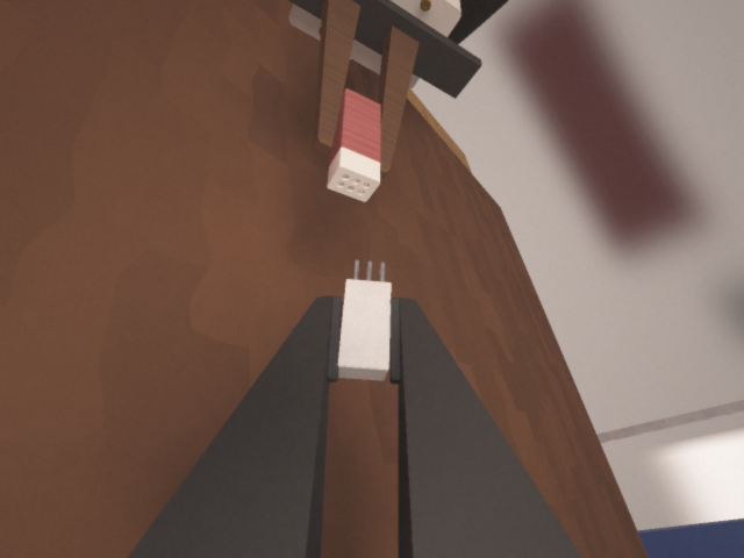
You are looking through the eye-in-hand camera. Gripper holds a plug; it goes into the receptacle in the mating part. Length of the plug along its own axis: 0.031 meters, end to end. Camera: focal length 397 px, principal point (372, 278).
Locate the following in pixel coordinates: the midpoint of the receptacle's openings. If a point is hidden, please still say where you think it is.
(353, 185)
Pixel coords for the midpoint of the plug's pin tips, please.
(369, 266)
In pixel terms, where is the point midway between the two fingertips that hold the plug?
(366, 300)
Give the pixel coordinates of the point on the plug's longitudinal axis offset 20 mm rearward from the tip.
(365, 332)
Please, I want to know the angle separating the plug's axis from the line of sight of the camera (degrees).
55 degrees
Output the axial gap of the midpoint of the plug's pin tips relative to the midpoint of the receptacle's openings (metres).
0.028 m
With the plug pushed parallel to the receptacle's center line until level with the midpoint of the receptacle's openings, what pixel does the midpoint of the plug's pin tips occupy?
(370, 190)
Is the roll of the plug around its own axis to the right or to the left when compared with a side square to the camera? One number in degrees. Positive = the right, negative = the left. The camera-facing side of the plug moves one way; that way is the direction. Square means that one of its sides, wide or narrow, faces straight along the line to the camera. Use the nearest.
2
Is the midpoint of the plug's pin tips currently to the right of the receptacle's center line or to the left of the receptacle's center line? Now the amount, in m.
right, 0.005 m
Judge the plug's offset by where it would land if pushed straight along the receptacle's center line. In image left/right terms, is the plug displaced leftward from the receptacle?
No
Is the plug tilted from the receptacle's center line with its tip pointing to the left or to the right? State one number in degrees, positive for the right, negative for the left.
2
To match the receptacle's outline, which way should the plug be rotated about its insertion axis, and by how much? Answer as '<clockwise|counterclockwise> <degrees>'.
clockwise 24
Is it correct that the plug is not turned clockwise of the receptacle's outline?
Yes
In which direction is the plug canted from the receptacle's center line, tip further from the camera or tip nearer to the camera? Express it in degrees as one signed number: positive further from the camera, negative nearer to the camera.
2
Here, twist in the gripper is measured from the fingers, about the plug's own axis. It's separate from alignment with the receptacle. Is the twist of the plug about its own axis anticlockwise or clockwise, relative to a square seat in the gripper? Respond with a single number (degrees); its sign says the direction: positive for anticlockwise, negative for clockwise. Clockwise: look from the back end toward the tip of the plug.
-3
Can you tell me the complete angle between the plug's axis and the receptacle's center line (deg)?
3 degrees
